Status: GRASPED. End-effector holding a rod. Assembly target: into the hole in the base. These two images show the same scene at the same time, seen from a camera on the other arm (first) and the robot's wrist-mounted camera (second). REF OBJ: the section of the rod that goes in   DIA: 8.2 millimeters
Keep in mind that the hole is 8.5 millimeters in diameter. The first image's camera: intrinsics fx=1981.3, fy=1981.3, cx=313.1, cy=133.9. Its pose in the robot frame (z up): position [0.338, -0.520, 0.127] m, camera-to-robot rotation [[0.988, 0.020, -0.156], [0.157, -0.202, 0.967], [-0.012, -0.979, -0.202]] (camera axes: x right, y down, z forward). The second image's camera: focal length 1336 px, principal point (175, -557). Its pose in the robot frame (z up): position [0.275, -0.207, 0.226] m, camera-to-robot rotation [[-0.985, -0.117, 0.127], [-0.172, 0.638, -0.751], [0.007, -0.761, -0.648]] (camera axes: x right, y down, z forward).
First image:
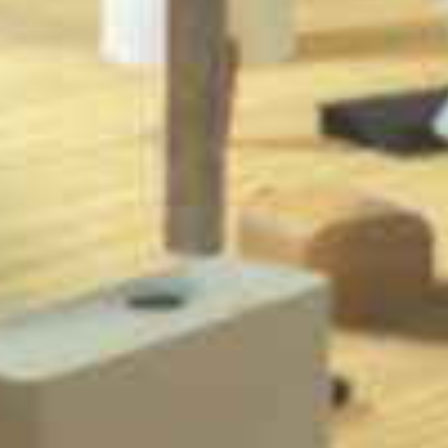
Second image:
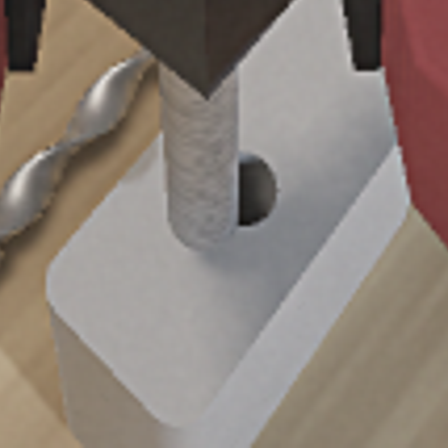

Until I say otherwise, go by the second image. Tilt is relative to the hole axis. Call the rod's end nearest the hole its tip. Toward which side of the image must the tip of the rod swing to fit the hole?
Left

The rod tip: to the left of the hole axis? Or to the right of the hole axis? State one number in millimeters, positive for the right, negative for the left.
-4.4

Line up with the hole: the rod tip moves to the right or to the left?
Right

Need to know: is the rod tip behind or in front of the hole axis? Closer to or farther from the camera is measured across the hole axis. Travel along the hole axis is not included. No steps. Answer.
In front

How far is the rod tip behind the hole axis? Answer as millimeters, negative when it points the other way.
-5.5

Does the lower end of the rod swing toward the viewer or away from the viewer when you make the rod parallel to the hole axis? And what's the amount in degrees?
Away, 5°

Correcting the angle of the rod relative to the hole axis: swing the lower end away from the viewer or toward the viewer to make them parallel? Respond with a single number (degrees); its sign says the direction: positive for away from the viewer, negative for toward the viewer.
5
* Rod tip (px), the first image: (194, 247)
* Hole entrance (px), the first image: (156, 303)
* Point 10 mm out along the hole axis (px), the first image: (154, 230)
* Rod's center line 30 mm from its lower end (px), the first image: (196, 31)
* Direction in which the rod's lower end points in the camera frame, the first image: [-0.02, 0.96, 0.29]
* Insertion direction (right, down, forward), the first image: [0.01, 0.98, 0.20]
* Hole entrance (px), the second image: (242, 188)
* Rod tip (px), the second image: (203, 213)
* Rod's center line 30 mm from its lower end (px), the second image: (198, 72)
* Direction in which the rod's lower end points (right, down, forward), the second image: [0.03, 0.82, 0.58]
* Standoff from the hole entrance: 6.2 mm
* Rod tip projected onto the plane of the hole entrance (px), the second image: (202, 233)
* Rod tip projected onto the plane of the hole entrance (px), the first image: (195, 291)

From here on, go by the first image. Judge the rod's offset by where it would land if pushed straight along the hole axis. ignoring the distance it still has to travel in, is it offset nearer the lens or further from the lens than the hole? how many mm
further from the lens, 4.7 mm

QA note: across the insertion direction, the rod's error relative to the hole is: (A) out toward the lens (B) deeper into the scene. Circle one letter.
B
